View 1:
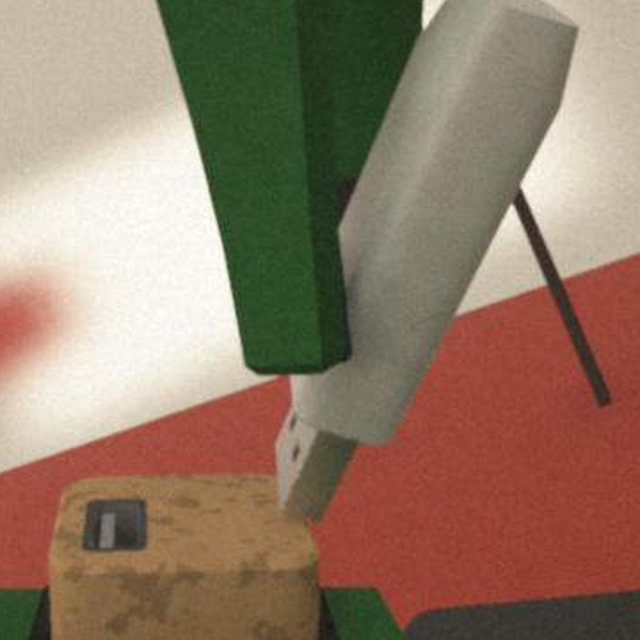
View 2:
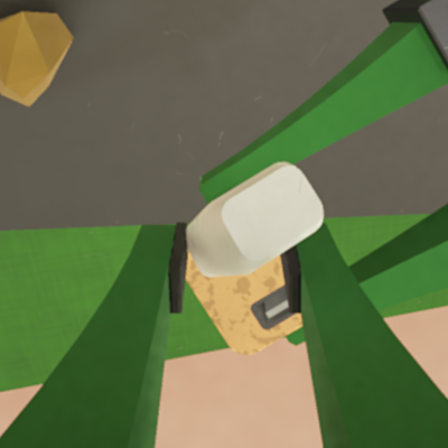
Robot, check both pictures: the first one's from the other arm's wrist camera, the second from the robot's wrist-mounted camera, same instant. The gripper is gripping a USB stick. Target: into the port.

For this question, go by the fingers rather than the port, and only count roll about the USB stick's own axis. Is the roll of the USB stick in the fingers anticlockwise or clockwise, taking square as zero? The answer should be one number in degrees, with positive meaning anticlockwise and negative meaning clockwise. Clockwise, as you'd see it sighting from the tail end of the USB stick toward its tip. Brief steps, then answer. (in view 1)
Across its tip, its midline runs from (276, 477) to (315, 487)
Square in the fingers, that would run from (279, 471) to (313, 493)
So it's rolled about 31° anticlockwise
Answer: +31

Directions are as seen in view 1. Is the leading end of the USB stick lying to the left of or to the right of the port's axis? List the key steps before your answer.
Tip at (296, 482), port at (115, 523)
Gap along the axis ≈ 2.6 mm
Pushed straight in, it lands at (296, 505)
Its miss has a component of 180.4 px to the right
Scale that way ≈ 9.3 px/mm
Offset = 180.4 / 9.3 = 19.4 mm
Answer: Right

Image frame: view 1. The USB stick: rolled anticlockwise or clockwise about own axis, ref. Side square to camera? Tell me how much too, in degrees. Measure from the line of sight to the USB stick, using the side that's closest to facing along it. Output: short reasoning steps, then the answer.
Across its tip, its midline runs from (276, 477) to (315, 487)
Square to the camera, that would run from (277, 473) to (315, 491)
So it's rolled about 18° anticlockwise
Answer: Anticlockwise, 18°

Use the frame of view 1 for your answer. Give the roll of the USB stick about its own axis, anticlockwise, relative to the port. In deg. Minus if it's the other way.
-3

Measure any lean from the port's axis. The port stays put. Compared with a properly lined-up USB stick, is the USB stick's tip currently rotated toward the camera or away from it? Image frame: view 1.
The tip is rotated 20° away from the camera.

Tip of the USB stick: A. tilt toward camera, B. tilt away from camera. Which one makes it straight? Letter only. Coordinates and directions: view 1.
A

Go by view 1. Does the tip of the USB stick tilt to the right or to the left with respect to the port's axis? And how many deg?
Left, 18°

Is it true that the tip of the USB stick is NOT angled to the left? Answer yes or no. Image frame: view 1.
no

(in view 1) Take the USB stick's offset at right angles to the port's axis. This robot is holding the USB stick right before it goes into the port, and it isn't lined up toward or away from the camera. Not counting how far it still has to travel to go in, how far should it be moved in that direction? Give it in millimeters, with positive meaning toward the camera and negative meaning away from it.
+5.3 mm

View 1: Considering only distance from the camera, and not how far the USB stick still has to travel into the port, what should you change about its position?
Move it closer to the camera
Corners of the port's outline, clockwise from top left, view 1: (95, 502), (138, 501), (138, 547), (90, 548)
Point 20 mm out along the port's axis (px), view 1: (110, 337)
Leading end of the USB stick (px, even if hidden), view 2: (218, 239)
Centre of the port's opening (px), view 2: (284, 302)
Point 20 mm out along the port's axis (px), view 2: (295, 357)
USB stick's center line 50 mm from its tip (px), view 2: (267, 214)
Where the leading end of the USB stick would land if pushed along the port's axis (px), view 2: (218, 234)

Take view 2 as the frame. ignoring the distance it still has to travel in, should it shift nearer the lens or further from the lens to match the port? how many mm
further from the lens, 15.8 mm

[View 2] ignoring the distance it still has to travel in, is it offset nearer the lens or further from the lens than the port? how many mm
nearer the lens, 15.8 mm
